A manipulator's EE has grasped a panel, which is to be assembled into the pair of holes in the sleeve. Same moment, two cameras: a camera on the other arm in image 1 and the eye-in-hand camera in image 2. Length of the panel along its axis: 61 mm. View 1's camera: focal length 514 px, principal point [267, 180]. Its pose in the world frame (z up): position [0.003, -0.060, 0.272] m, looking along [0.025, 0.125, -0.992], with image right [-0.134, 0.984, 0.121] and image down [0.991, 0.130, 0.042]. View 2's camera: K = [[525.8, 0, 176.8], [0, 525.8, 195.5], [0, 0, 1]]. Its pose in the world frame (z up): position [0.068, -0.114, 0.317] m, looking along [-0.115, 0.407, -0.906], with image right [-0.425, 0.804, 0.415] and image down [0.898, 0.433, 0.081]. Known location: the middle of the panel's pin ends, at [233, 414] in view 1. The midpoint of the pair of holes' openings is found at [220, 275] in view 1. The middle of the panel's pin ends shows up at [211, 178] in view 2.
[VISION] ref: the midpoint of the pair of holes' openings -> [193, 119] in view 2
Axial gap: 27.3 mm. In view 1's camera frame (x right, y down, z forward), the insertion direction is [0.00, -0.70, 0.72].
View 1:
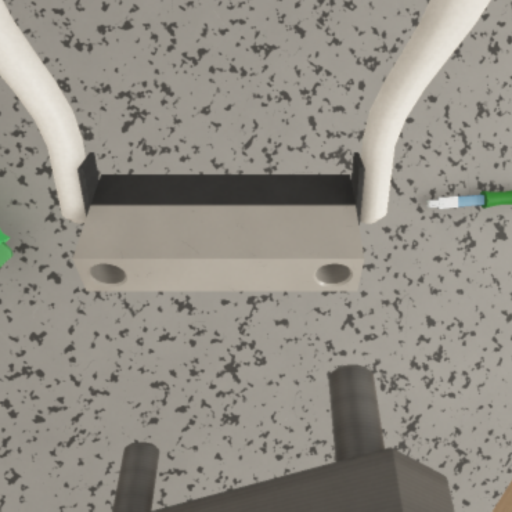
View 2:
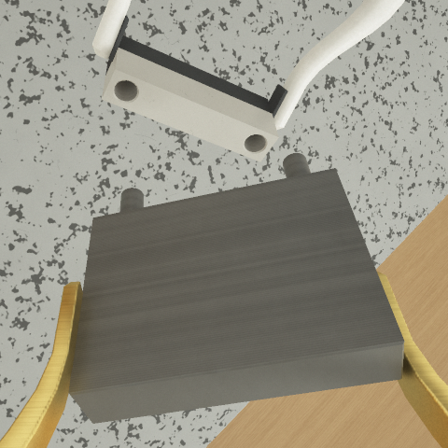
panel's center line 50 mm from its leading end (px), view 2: [229, 335]
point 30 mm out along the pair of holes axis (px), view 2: [198, 180]
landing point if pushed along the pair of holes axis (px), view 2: [205, 122]
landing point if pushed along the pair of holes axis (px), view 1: [240, 274]
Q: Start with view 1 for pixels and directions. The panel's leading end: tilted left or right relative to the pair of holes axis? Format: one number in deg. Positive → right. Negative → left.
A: 0
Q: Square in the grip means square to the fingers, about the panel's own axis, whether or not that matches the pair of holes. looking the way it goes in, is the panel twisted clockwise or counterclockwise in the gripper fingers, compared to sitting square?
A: counterclockwise
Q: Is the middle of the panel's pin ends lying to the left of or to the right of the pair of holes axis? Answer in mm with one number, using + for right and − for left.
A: 4
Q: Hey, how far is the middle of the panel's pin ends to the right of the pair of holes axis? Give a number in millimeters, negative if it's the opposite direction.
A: 4
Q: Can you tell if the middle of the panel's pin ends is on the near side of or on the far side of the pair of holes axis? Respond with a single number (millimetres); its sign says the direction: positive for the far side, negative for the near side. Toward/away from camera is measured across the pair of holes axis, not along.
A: -1
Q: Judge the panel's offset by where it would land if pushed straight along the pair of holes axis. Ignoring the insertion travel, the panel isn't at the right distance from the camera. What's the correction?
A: Move it farther from the camera.
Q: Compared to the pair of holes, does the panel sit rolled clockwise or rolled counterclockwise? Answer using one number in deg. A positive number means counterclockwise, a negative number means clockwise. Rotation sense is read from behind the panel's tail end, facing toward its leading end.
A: 40
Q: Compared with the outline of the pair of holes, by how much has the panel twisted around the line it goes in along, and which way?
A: Anticlockwise, 40°.
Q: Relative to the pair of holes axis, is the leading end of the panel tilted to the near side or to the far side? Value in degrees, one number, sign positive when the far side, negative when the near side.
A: 0
